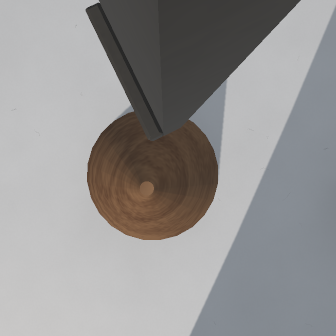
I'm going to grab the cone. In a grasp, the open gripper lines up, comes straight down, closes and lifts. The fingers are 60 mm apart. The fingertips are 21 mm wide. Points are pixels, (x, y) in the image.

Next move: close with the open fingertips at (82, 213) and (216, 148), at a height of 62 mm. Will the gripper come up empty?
No.
